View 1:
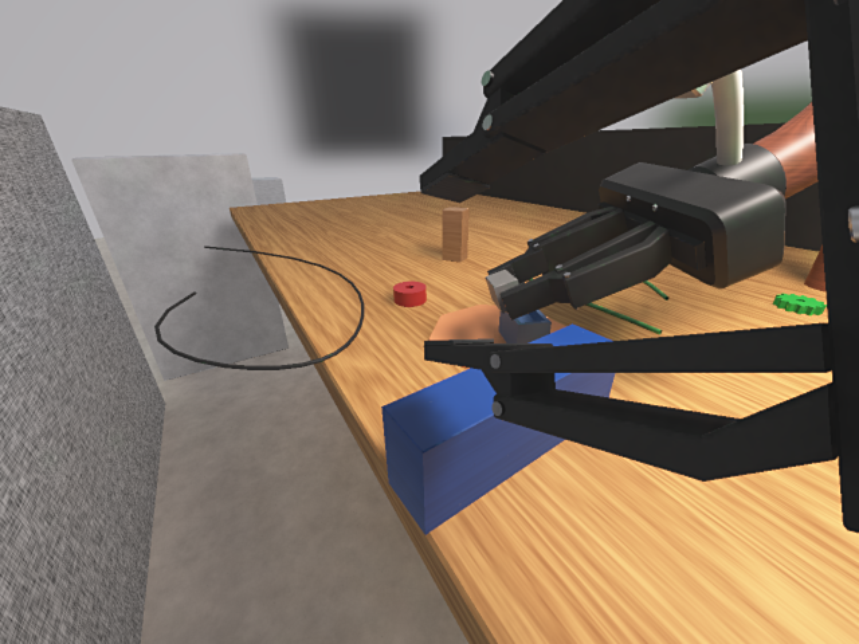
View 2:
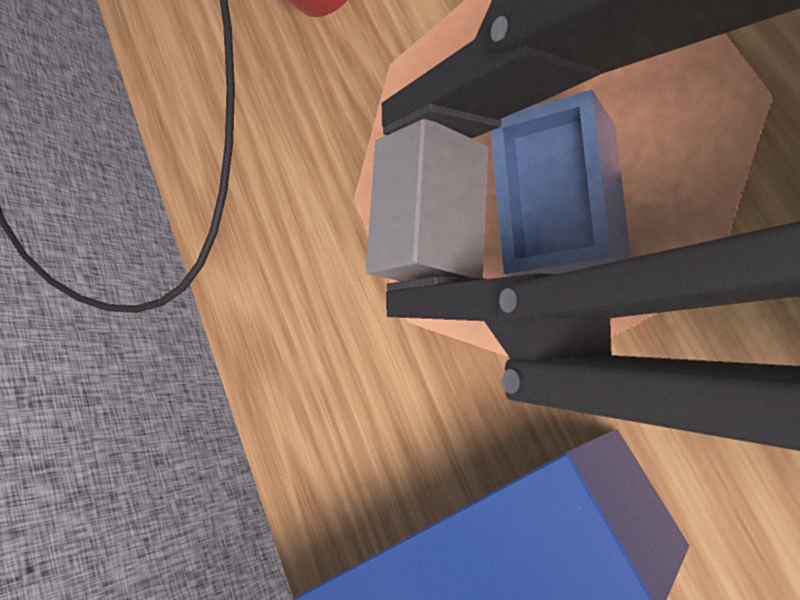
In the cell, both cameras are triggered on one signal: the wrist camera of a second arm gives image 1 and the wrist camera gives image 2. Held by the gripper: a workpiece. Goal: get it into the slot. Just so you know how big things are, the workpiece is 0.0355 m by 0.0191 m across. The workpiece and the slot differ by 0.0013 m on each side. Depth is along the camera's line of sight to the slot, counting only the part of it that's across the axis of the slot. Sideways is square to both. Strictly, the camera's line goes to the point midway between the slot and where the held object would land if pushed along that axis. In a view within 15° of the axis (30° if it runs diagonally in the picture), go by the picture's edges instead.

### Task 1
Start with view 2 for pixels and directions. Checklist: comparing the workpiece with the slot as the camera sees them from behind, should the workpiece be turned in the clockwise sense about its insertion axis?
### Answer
No

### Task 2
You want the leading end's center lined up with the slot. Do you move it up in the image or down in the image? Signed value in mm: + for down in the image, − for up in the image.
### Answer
-19.6

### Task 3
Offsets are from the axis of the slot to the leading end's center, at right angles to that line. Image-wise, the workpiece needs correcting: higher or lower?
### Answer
Higher

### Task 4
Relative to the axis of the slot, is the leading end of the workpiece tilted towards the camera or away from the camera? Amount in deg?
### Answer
19° towards

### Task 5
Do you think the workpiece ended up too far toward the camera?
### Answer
No

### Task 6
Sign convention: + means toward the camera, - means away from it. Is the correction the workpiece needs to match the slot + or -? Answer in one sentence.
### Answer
The correction is +.

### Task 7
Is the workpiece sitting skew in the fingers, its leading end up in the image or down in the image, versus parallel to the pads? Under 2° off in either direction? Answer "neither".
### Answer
Down

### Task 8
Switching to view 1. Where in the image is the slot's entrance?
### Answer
[524, 312]

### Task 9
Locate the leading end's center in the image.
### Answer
[507, 303]

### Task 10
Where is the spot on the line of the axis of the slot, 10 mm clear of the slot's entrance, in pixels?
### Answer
[525, 301]

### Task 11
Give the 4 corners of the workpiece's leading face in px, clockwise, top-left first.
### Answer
[493, 300], [512, 293], [523, 305], [502, 313]

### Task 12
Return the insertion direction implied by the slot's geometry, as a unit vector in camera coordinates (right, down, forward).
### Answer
[0.02, 0.89, 0.45]

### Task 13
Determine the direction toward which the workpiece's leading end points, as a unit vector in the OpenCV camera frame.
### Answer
[0.35, 0.87, 0.35]

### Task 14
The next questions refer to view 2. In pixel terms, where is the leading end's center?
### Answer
[460, 219]

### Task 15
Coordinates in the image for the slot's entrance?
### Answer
[546, 184]

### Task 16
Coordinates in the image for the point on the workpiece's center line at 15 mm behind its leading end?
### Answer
[418, 205]

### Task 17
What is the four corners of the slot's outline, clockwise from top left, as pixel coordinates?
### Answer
[502, 128], [579, 106], [594, 246], [514, 259]

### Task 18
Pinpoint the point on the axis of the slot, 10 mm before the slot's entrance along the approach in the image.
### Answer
[534, 174]

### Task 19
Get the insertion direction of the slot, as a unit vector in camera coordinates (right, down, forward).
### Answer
[0.51, 0.07, 0.85]

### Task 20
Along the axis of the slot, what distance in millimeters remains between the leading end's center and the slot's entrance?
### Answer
14.1 mm

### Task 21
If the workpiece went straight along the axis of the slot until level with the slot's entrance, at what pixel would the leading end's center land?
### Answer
[481, 229]

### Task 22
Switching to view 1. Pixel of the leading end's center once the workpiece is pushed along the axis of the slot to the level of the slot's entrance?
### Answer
[506, 318]
